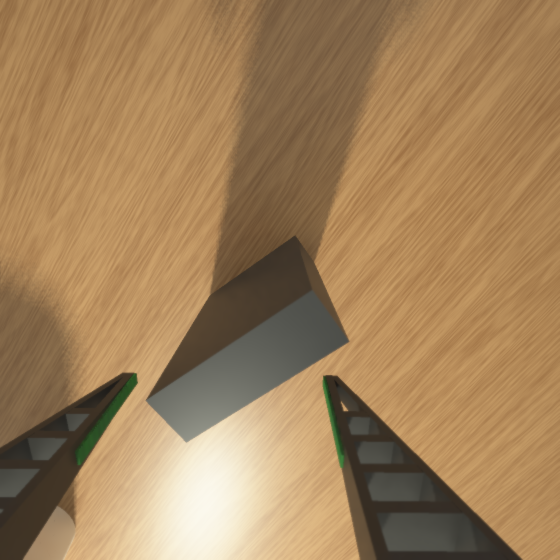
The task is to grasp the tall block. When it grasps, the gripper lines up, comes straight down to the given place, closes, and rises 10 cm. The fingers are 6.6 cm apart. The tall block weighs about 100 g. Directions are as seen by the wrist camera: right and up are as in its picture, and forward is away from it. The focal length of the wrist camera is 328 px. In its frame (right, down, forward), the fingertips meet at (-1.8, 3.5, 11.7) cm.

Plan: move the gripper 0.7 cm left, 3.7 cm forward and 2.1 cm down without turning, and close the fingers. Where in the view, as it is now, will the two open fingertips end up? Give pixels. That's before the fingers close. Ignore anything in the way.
(155, 400) and (296, 402)

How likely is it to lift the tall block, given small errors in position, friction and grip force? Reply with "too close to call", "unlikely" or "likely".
unlikely

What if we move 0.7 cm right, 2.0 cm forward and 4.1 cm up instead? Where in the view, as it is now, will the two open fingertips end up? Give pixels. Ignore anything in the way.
(175, 264) and (333, 266)

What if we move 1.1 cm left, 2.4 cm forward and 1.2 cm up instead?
(135, 334) and (289, 336)

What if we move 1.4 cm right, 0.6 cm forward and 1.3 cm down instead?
(183, 406) and (358, 408)
